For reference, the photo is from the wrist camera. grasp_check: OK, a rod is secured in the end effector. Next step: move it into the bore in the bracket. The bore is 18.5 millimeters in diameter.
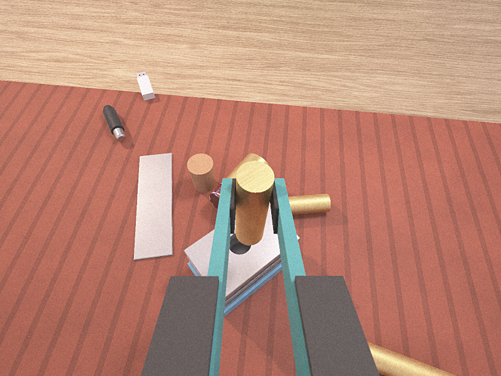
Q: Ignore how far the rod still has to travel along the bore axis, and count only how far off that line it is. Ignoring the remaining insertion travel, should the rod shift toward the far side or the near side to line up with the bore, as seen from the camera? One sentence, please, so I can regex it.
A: It should shift toward the far side.
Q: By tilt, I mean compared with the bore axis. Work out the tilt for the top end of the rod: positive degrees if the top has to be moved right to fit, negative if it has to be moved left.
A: -2°
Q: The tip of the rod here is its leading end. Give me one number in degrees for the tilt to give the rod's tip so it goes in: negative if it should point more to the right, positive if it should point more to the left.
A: -2°
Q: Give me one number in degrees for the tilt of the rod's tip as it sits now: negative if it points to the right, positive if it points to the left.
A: +2°
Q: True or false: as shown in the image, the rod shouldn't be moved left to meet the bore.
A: False
